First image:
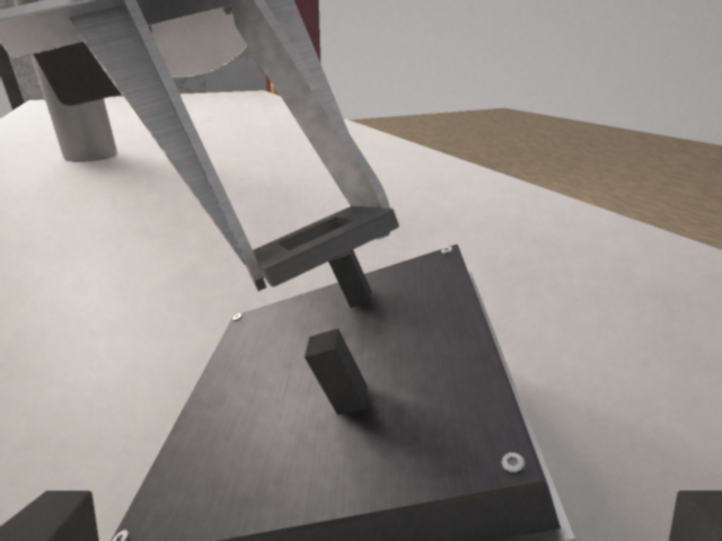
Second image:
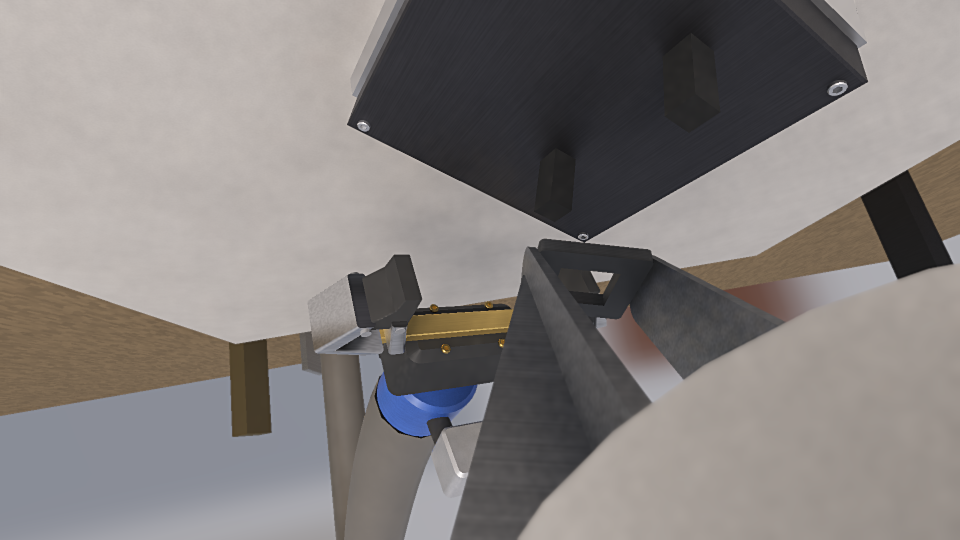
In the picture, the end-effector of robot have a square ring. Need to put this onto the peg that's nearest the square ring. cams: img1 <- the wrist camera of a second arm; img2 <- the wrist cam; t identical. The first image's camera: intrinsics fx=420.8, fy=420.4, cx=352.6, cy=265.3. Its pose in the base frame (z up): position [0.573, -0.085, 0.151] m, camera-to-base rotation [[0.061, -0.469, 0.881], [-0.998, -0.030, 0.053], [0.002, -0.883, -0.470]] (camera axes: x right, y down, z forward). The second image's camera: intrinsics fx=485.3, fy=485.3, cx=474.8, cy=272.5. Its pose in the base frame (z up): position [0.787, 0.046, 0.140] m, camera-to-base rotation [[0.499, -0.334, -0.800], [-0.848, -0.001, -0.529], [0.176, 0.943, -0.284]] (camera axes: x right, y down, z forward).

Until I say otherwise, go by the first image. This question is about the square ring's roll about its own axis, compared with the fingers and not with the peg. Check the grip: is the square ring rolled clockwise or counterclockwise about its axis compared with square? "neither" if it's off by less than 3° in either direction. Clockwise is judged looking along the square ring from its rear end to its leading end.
neither
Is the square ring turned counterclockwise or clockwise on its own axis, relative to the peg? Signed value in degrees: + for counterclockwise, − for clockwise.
28
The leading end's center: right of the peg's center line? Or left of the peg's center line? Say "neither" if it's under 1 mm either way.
right
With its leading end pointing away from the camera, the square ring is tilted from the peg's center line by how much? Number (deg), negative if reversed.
-9
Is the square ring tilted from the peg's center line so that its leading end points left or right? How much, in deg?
left, 3°
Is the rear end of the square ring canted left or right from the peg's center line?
right
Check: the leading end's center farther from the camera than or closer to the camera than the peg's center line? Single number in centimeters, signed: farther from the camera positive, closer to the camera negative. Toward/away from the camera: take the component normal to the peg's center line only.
0.3
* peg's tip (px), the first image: (321, 342)
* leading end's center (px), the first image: (321, 248)
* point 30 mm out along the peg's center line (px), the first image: (274, 254)
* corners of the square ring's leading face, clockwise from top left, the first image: (255, 265), (355, 219), (402, 226), (271, 289)
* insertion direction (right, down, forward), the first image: [0.37, 0.83, 0.42]
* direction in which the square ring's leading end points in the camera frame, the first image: [0.36, 0.89, 0.27]
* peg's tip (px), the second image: (552, 211)
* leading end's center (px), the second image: (582, 275)
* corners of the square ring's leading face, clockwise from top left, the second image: (540, 237), (653, 249), (618, 308), (523, 298)
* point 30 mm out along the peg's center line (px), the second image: (545, 285)
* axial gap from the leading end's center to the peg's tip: 2.5 cm
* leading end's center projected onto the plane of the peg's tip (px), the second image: (586, 214)
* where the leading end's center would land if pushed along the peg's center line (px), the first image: (355, 319)
